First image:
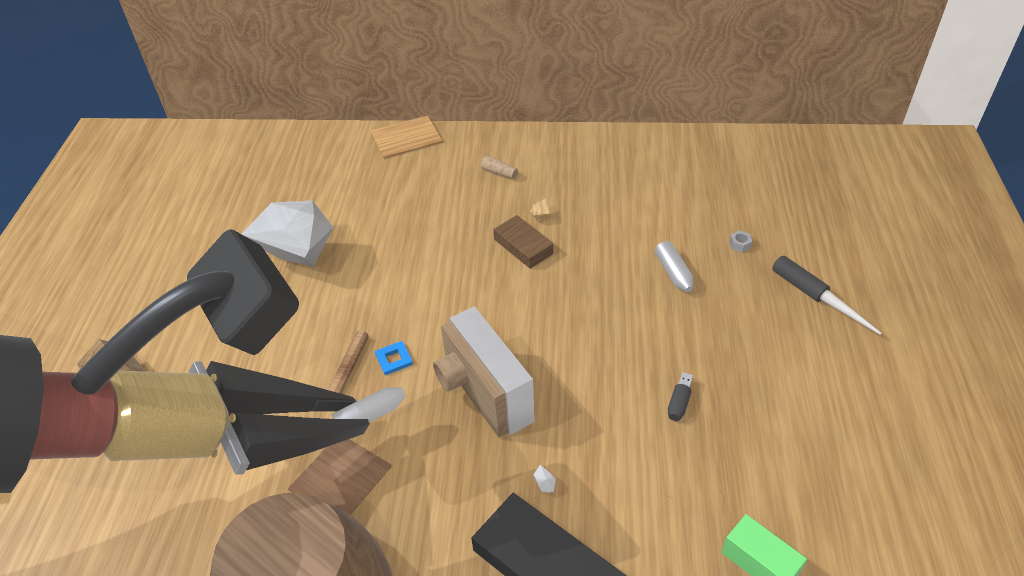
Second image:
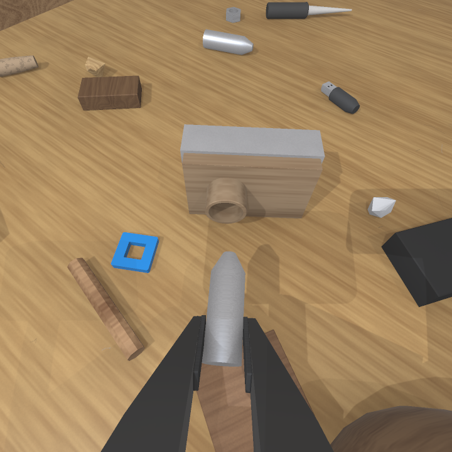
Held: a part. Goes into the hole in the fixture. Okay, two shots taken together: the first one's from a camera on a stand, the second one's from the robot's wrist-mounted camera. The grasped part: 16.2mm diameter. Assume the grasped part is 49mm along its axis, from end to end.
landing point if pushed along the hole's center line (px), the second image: [231, 204]
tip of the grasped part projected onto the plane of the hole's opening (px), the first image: [441, 372]
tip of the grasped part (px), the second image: [229, 254]
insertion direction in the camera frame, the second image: [0.03, -0.85, 0.52]
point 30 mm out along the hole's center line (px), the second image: [223, 261]
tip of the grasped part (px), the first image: [403, 391]
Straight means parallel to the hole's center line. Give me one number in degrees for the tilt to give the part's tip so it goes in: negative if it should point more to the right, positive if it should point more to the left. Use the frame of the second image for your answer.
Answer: +2°
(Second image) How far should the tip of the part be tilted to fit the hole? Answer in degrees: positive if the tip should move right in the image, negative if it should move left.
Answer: -2°
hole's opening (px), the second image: [225, 212]
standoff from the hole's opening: 29.5 mm
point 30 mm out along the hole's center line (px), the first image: [402, 396]
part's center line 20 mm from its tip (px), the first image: [376, 405]
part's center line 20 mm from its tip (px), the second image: [226, 294]
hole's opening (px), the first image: [440, 377]
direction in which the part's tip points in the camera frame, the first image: [0.86, -0.41, 0.30]
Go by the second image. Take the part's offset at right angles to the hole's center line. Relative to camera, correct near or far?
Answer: Far
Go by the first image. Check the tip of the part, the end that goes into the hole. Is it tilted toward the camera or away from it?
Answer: Toward the camera
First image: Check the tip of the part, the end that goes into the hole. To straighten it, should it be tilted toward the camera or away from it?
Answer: Away from it
